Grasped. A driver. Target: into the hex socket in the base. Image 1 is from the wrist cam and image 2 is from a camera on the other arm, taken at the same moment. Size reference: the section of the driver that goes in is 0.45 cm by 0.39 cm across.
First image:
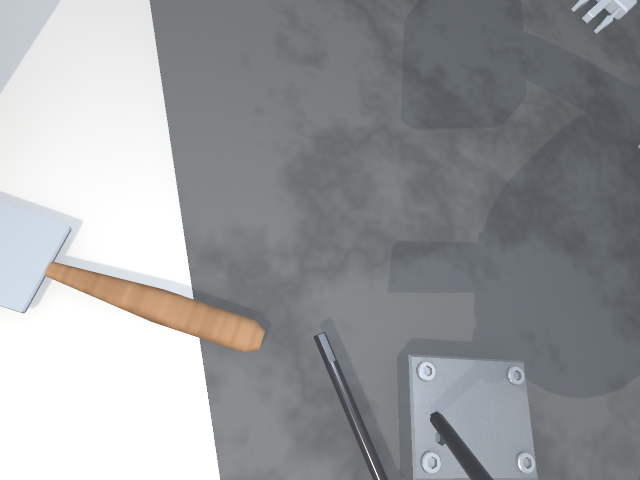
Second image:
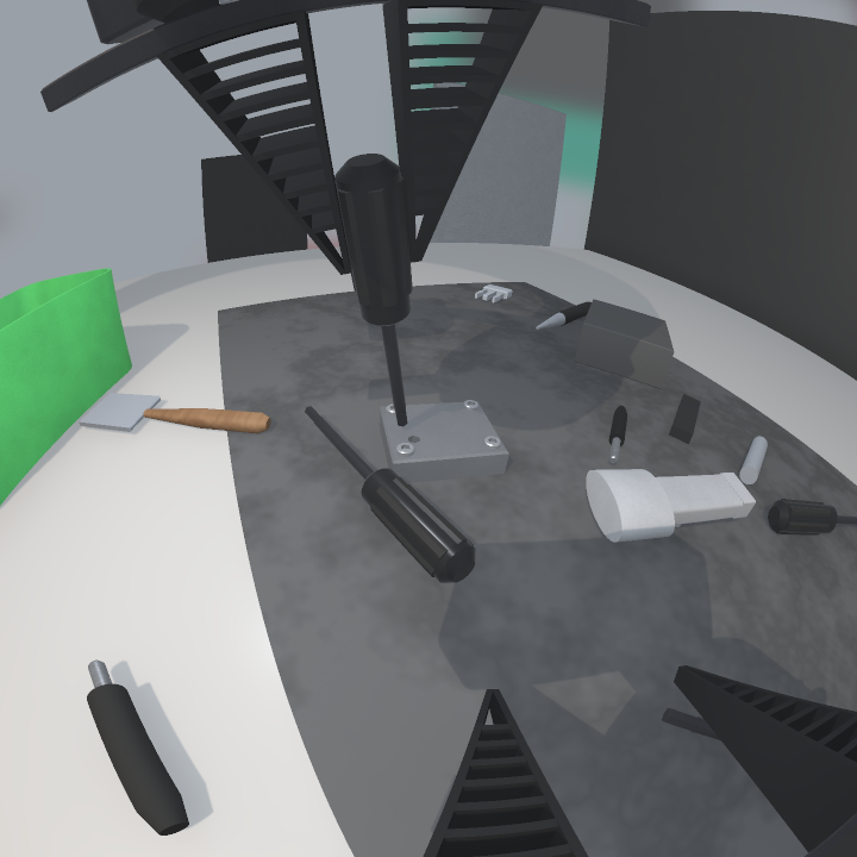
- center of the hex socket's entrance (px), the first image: [441, 437]
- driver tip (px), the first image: [436, 417]
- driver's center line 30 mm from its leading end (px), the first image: [469, 463]
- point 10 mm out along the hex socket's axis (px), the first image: [457, 439]
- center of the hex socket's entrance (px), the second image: [413, 439]
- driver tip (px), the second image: [402, 422]
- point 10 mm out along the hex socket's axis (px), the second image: [415, 417]
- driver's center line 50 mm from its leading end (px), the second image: [388, 329]
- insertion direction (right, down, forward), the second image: [-0.06, 0.82, 0.57]
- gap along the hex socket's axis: 4.0 mm
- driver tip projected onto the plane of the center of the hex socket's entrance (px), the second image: [401, 430]
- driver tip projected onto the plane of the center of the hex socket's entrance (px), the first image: [430, 417]
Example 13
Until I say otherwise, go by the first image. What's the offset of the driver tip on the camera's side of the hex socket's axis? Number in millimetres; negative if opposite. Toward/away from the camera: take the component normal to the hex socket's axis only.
4.0
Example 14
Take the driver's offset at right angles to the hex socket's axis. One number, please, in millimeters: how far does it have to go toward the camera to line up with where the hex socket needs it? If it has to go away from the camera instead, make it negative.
-4.0 mm
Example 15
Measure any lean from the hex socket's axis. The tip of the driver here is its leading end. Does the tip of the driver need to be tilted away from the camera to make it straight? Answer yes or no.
no
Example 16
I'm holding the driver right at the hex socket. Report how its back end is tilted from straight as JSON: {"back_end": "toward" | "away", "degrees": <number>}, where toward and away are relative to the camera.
{"back_end": "toward", "degrees": 10}
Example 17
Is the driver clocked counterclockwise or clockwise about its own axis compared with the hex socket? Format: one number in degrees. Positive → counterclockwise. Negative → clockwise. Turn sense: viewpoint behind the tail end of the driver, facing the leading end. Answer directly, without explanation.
1
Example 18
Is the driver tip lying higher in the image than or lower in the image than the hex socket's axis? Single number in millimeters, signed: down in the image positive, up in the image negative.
-5.9
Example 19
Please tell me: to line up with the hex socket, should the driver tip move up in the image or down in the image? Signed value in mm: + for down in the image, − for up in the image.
5.9
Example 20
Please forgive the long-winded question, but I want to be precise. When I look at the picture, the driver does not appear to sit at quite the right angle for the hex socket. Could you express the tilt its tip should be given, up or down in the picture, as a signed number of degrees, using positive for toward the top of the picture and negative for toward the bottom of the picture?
-21°
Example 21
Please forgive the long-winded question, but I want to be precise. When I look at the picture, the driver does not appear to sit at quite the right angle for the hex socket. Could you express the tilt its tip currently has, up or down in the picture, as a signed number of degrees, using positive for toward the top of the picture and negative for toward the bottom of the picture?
+21°
